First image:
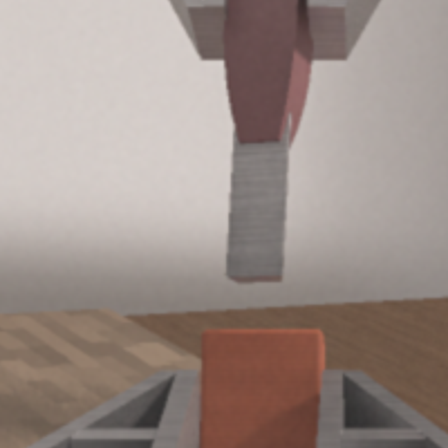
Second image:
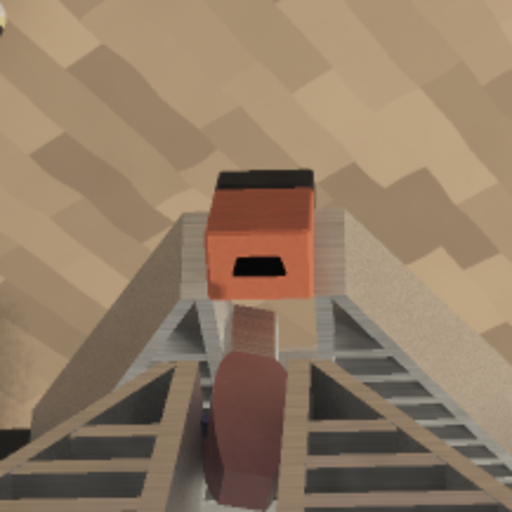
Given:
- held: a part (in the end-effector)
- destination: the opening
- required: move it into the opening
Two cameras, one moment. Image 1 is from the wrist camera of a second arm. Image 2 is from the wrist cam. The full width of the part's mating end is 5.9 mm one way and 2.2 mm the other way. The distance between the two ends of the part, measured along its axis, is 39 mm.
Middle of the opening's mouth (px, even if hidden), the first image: [265, 338]
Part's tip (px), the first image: [256, 279]
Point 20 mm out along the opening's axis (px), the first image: [267, 149]
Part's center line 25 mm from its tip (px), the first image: [268, 42]
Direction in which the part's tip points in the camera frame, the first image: [-0.03, 0.98, -0.18]
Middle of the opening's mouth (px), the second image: [258, 266]
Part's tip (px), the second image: [253, 316]
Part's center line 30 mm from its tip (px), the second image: [247, 444]
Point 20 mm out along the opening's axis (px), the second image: [249, 340]
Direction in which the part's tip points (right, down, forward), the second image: [-0.03, -0.49, 0.87]
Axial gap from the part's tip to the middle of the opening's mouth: 5.0 mm
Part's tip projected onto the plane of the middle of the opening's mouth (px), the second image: [255, 298]
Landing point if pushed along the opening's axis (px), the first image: [256, 328]
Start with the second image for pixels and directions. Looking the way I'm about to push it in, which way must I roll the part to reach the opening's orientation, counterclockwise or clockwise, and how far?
Counterclockwise, 13°.
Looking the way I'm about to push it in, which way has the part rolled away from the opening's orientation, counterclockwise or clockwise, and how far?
Clockwise, 13°.
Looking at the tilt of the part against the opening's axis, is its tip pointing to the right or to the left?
Left
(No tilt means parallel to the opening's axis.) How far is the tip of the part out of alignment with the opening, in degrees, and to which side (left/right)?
2 degrees, left
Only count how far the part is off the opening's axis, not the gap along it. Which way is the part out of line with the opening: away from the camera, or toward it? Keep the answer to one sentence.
It is out of line away from the camera.
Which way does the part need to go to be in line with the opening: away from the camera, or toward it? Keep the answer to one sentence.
It needs to go toward the camera.
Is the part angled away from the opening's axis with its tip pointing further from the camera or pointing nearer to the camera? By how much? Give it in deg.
Further, 1°
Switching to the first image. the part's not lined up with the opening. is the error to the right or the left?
to the left
